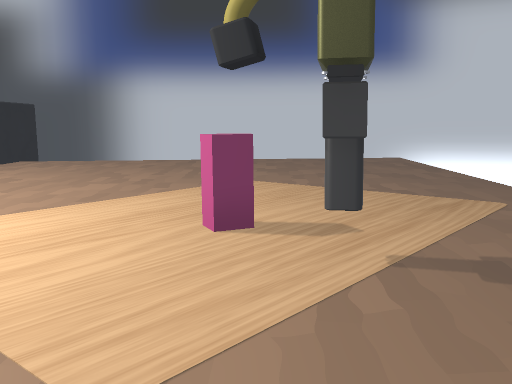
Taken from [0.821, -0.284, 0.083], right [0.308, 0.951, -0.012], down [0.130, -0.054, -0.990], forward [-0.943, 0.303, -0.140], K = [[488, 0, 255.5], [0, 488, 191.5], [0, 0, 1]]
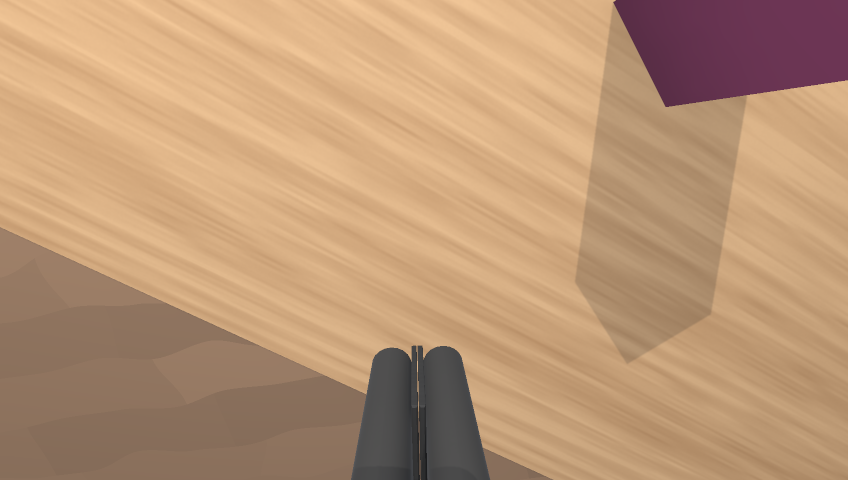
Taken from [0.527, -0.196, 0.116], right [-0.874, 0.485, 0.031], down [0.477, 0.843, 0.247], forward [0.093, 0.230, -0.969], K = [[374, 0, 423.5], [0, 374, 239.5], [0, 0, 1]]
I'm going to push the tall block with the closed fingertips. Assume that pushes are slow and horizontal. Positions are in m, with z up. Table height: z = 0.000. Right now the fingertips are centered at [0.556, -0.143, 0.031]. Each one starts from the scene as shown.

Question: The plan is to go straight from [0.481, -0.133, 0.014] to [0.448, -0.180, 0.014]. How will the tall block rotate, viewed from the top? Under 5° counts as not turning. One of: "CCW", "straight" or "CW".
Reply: straight

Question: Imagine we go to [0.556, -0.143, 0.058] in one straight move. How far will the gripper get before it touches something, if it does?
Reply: All the way

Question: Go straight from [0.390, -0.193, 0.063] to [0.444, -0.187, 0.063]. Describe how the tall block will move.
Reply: It starts to tip over.
